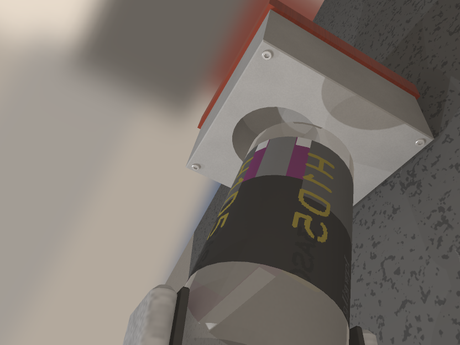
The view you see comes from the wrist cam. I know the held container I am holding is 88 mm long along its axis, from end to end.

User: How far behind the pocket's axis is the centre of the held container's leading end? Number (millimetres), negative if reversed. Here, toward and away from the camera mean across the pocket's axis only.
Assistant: -24.8
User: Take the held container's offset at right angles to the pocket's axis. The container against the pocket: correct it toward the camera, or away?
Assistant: away
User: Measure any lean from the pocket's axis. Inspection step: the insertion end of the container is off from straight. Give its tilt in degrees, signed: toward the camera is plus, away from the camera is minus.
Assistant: -5°
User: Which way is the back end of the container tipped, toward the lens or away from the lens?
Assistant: Toward the lens
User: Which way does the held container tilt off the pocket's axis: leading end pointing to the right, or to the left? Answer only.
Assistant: Right
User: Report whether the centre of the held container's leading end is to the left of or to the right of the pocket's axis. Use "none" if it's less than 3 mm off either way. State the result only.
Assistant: Right
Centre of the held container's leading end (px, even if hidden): (299, 164)
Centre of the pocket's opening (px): (275, 143)
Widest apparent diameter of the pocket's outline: 88 px
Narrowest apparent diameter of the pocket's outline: 67 px
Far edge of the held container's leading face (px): (295, 199)
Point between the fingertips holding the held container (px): (259, 322)
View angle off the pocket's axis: 40°
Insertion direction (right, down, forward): [0.11, -0.61, 0.78]
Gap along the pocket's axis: 43.3 mm
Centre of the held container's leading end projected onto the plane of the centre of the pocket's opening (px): (300, 110)
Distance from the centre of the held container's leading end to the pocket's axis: 27.9 mm
